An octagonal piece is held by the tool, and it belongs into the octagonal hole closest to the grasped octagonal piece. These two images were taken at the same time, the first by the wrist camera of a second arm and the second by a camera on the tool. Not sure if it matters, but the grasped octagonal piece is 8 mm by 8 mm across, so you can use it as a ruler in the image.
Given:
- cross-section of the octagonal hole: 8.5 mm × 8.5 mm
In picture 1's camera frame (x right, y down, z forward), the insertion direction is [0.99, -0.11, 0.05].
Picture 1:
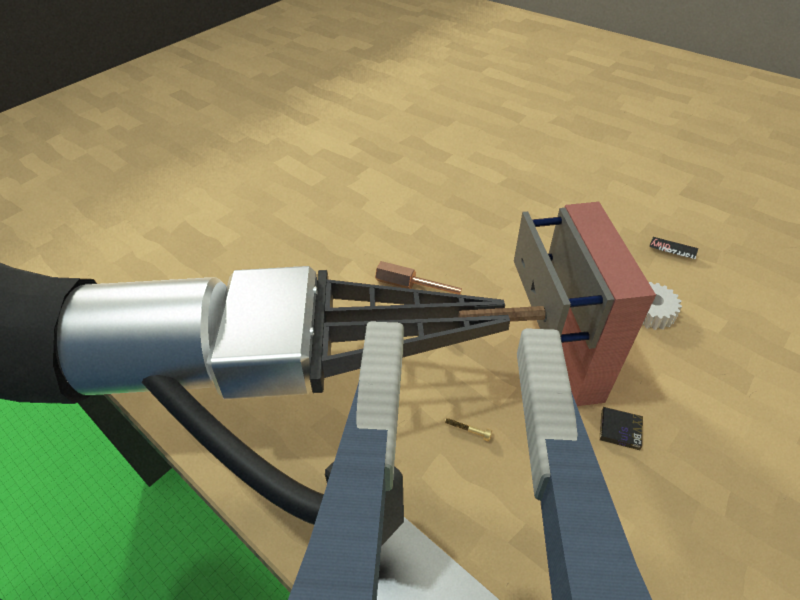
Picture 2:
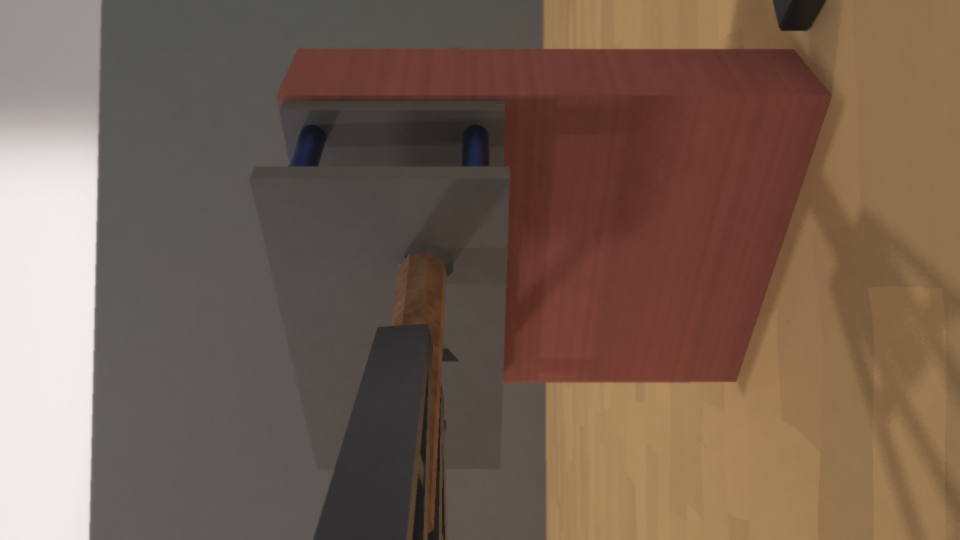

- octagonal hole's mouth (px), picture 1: (544, 314)
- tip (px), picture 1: (543, 312)
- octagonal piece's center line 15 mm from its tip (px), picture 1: (517, 314)
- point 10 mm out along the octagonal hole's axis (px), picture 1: (527, 316)
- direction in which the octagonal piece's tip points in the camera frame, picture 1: [1.00, -0.06, 0.02]
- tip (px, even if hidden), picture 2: (422, 268)
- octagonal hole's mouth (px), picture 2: (429, 263)
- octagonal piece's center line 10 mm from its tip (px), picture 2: (419, 309)
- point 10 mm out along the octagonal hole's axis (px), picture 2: (426, 301)
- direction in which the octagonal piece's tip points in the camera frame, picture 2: [0.00, -0.69, 0.73]
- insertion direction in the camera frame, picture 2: [-0.01, -0.64, 0.77]
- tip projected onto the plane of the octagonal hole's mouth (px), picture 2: (422, 266)
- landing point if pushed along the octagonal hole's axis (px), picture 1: (544, 312)
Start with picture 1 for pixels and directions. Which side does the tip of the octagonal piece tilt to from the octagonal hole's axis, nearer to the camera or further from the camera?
nearer
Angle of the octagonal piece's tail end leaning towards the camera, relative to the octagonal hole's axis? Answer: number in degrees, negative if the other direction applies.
-2
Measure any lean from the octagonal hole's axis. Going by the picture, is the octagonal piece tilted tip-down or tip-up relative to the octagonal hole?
tip-down
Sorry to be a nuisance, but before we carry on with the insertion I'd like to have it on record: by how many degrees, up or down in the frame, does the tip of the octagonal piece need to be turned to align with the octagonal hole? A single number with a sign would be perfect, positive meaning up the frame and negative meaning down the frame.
+3°
